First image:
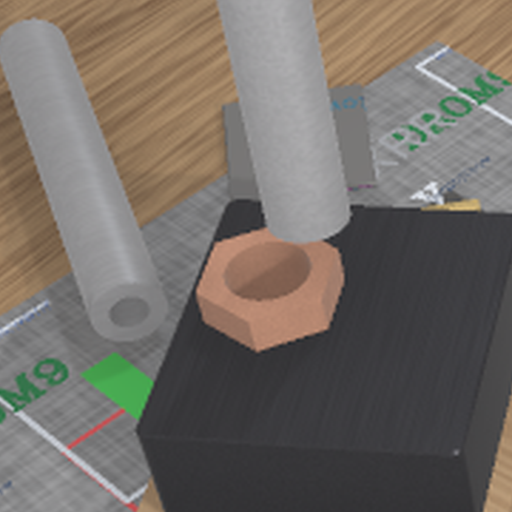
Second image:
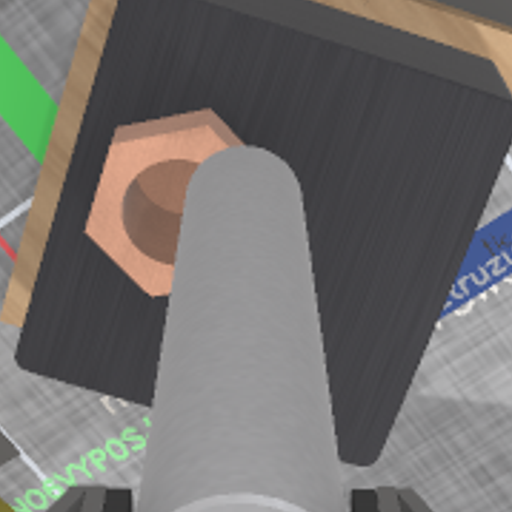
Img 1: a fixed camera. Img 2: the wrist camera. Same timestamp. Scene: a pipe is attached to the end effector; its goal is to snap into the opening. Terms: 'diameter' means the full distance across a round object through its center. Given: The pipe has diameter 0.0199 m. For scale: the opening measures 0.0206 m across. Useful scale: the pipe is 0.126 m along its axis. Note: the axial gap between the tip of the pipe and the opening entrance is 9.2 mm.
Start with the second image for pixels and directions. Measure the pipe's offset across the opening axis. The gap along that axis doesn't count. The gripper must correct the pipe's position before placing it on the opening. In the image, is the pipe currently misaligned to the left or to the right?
To the right

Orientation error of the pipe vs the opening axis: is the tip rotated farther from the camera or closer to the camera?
farther

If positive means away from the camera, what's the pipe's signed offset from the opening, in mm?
-7.1 mm
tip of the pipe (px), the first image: [308, 218]
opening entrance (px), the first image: [267, 270]
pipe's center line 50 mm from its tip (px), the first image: [271, 34]
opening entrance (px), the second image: [178, 213]
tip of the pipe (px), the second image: [243, 201]
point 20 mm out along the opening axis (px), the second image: [171, 257]
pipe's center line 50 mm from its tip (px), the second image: [242, 300]
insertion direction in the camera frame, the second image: [0.01, -0.39, 0.92]
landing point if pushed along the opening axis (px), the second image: [244, 183]
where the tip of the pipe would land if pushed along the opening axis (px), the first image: [315, 246]
